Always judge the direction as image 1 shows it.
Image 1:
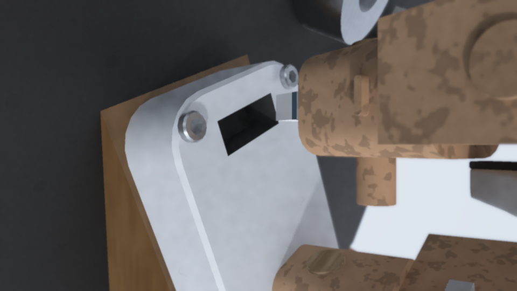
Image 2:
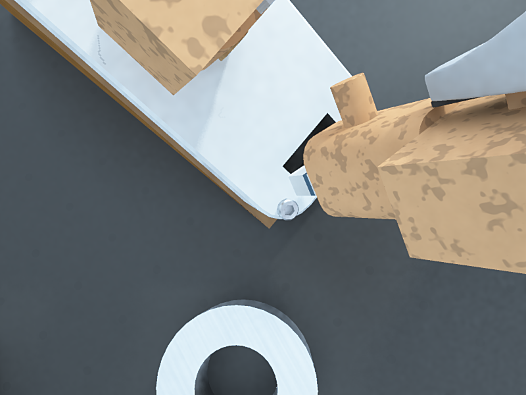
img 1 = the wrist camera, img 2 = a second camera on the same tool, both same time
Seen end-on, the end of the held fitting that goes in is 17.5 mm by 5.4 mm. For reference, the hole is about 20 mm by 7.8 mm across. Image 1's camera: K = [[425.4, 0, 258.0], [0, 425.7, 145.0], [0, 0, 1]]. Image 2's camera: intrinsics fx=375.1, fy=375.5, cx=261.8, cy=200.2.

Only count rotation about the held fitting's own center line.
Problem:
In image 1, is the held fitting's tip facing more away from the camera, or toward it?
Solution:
away

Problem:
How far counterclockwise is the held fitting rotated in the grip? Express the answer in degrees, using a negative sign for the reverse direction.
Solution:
0
